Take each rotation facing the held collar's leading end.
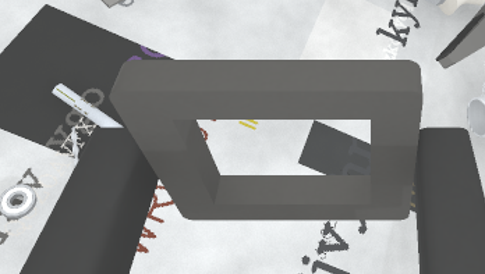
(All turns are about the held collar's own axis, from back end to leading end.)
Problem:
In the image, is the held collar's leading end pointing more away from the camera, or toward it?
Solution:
Away
